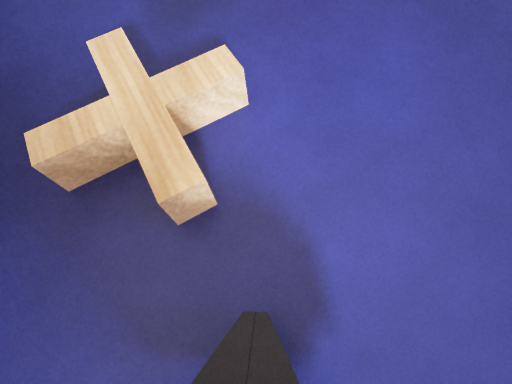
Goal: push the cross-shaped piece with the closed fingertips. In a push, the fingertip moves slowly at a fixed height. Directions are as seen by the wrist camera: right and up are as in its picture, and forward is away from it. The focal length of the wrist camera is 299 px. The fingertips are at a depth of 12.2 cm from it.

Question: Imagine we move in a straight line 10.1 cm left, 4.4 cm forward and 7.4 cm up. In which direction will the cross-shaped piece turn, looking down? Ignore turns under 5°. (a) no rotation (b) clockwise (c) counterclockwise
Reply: b
